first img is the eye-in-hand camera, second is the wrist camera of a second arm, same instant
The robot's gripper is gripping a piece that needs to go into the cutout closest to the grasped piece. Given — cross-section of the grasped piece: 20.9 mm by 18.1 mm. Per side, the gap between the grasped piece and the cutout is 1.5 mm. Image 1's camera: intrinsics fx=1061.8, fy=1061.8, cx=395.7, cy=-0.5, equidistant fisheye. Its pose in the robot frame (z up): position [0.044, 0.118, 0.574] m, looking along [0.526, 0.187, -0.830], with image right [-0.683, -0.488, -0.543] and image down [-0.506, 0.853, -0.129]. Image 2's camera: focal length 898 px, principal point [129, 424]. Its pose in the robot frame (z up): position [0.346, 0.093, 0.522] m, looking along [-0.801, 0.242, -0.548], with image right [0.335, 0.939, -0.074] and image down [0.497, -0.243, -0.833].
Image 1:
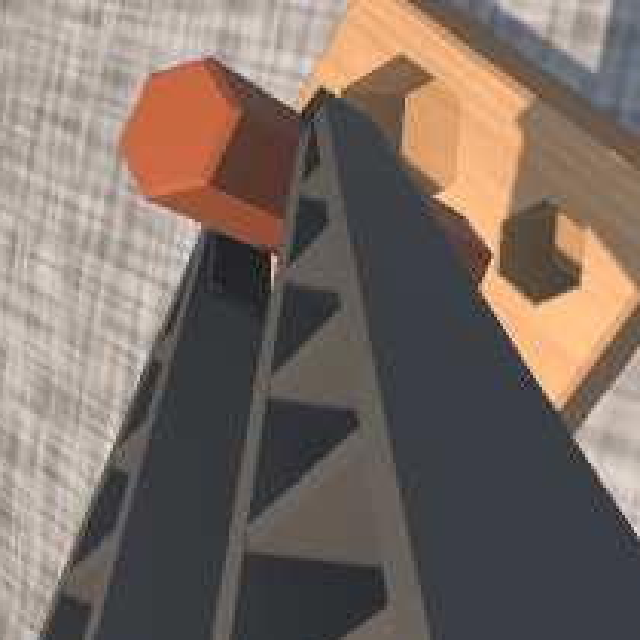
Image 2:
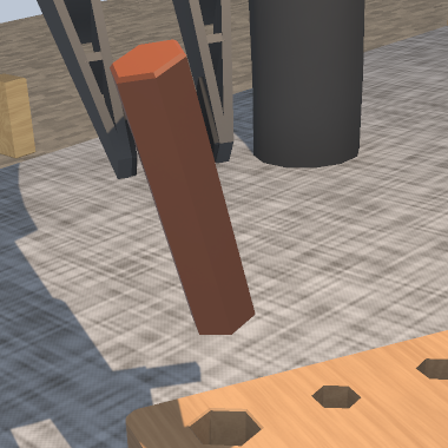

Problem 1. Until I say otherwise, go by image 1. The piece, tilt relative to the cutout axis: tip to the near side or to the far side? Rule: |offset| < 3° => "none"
far side
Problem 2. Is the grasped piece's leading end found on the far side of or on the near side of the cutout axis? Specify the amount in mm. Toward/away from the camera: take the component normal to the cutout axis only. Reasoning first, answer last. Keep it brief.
Image 1: tip at [445, 265], cutout at [539, 253]
Image 2: tip at [223, 317], cutout at [225, 426]
Let g be the gap along the axis, d the offset away from image 1's camera, and s the offset downward in image 1
s ≈ -0.8 mm
In image 1 it looks 18.3 mm out along the axis: 0.43 g + 0.9 d = 18.3
In image 2 it looks 33.7 mm out along the axis: 0.83 g - 0.18 d + 0.52 s = 33.7
Solving: g = 41.2 mm, d = 0.6 mm
Answer: 0.6 mm to the far side
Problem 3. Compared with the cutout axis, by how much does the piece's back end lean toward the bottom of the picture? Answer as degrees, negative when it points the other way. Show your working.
Tip at [445, 265]
50 mm back along its center line: [311, 197]
If it were straight, that would be at [283, 290]
The difference has a component of 87.4 px toward the top of the picture
At about 6.38 px/mm, that's 87.4 / 6.38 = 13.7 mm
Its back end leans asin(13.7 / 50) = 16° that way, so its tip points toward the bottom of the picture
Answer: -16
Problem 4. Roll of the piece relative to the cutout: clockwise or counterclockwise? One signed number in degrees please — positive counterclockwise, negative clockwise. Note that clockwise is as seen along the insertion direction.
-11
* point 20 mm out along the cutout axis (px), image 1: [498, 260]
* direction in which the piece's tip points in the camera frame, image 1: [0.46, 0.42, 0.78]
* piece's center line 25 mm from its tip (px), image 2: [204, 252]
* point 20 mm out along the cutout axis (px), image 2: [224, 374]
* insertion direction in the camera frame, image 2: [0.07, 0.83, 0.55]
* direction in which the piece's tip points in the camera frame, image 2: [0.30, 0.67, 0.68]
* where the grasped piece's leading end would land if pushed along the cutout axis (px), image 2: [225, 427]
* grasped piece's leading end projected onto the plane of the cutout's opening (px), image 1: [536, 250]
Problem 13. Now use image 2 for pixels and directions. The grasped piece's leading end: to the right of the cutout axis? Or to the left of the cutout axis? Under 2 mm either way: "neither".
neither
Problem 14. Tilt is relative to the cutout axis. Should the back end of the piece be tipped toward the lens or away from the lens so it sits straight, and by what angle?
Away from the lens, 13°
